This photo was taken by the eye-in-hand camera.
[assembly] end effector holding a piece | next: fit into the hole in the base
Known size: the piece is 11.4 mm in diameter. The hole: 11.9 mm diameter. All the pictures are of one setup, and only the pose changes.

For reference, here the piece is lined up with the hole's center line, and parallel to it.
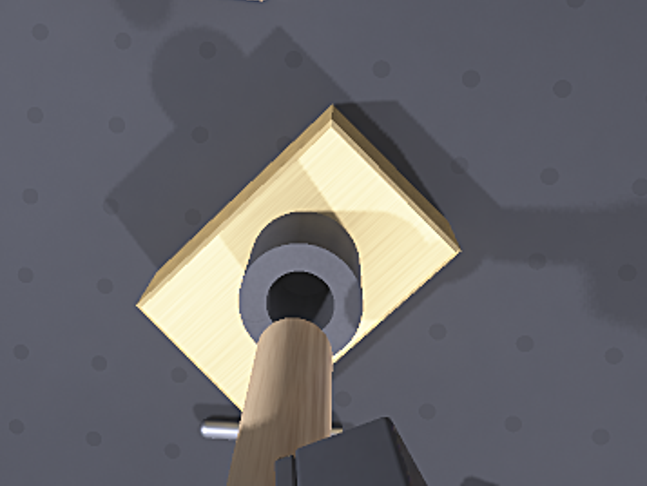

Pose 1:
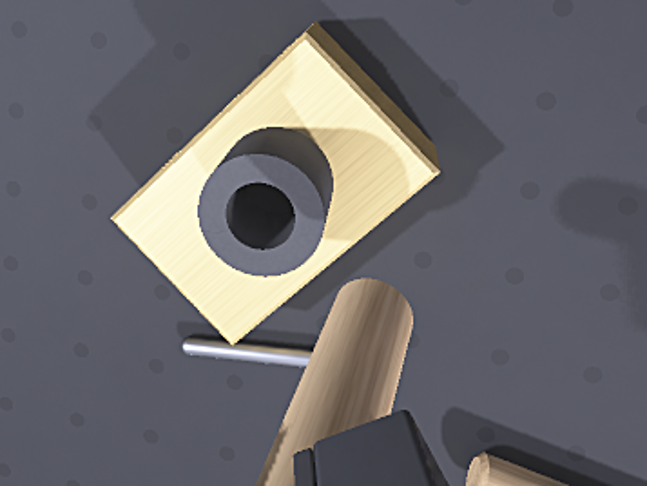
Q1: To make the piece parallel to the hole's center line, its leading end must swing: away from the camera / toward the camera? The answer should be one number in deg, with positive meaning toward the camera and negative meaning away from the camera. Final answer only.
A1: -10
